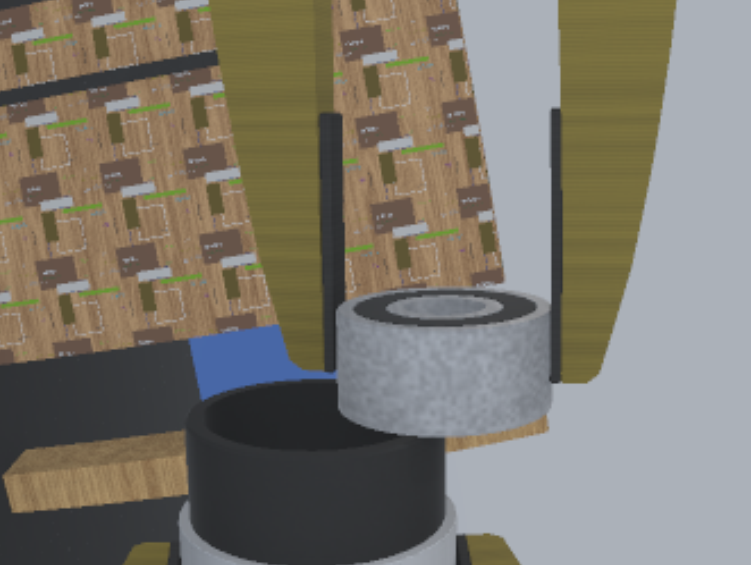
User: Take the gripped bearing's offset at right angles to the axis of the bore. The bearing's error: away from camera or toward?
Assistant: Away from the camera.
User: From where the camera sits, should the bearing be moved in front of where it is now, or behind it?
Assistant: in front
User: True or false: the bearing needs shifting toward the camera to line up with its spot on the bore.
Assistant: True
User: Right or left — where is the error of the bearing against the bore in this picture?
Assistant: Right
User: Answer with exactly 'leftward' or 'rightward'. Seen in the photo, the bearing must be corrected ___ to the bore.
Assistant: leftward
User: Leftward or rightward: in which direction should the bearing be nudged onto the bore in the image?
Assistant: Leftward
